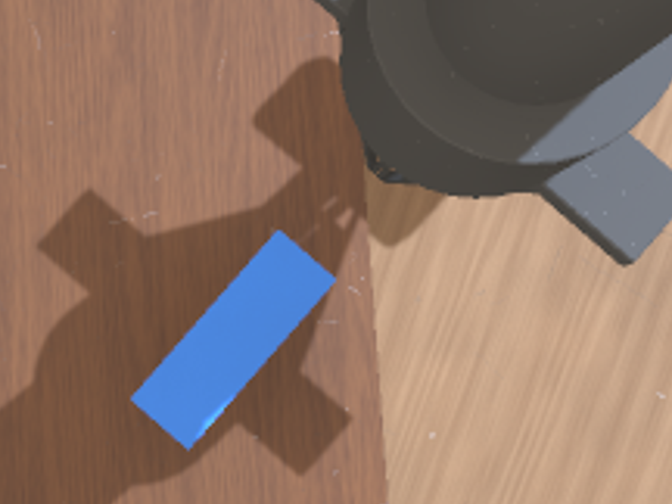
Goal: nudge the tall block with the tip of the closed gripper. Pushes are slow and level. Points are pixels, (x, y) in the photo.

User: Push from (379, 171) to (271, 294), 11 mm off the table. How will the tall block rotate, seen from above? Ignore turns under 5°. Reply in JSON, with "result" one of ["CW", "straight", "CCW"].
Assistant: {"result": "straight"}
